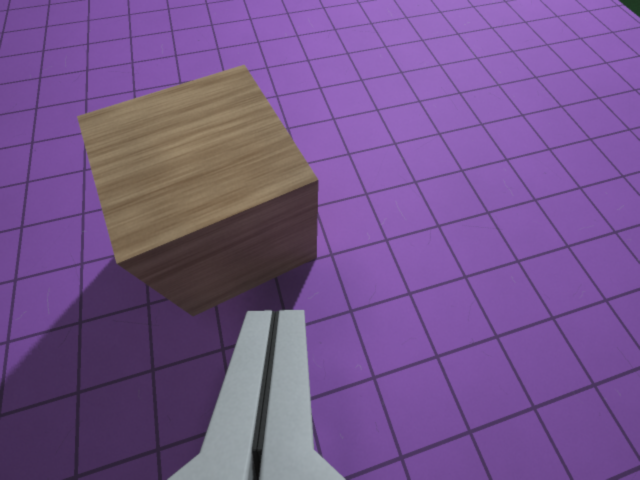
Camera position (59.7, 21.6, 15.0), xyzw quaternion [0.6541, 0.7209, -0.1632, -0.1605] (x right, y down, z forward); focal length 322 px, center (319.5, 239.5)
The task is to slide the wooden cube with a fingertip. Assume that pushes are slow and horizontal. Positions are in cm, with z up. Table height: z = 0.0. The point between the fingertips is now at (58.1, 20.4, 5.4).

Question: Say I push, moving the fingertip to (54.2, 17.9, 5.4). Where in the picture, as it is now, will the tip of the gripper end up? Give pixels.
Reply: (222, 213)

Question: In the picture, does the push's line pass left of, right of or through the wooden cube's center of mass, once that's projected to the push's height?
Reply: Through it

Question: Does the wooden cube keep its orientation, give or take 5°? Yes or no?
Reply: Yes

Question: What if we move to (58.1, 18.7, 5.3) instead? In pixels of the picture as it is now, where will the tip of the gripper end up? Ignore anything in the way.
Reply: (220, 331)

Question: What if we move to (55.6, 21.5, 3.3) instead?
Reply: (321, 281)

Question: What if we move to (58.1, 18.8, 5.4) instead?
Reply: (224, 332)

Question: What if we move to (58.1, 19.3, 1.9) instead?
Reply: (258, 350)

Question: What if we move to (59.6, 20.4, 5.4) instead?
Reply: (269, 391)

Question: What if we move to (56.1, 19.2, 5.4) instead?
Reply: (249, 268)

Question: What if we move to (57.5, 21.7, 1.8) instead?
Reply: (322, 340)
